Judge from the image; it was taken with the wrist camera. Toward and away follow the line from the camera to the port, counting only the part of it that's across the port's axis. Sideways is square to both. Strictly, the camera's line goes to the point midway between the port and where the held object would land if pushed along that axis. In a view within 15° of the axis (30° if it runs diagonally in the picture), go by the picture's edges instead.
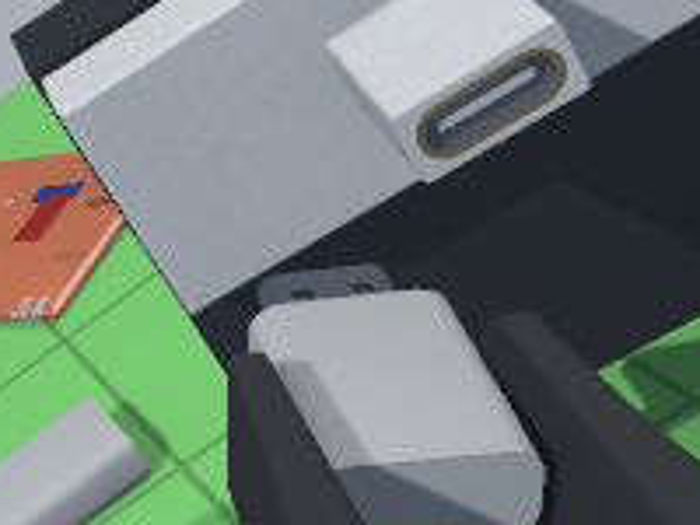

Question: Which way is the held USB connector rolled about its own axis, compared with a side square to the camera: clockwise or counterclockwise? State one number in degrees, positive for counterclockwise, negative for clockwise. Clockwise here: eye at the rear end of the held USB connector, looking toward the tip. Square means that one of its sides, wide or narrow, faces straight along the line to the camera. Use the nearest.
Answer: -23
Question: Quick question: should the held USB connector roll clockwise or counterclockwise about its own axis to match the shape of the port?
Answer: counterclockwise
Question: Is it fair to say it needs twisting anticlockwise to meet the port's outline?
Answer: Yes
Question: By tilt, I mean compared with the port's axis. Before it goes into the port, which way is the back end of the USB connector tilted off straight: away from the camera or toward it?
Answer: The back end is tilted 3° toward the camera.
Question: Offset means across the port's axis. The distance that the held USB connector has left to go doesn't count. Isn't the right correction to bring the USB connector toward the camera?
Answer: Yes
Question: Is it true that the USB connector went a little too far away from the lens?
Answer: Yes
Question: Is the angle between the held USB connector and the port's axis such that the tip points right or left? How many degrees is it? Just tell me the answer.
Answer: 3° right
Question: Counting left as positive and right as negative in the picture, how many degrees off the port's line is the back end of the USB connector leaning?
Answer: 3°
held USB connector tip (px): [320, 284]
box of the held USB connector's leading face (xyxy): [257, 262, 384, 305]
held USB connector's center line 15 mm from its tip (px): [376, 397]
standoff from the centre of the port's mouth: 4 mm
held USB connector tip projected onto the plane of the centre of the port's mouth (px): [302, 256]
